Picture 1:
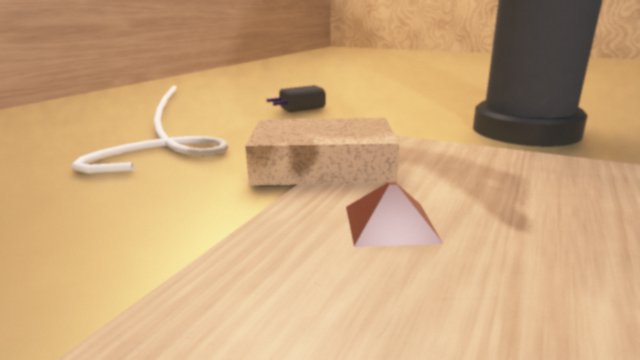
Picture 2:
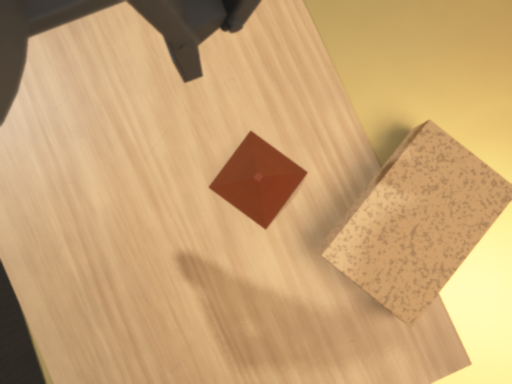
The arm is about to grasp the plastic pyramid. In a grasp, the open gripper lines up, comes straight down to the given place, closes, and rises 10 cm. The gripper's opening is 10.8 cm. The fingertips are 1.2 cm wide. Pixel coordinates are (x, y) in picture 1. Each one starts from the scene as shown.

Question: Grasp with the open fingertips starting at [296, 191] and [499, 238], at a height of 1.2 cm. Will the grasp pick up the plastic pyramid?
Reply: No

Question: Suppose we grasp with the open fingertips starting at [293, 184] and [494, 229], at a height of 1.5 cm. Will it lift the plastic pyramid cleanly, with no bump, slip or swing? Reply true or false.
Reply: false
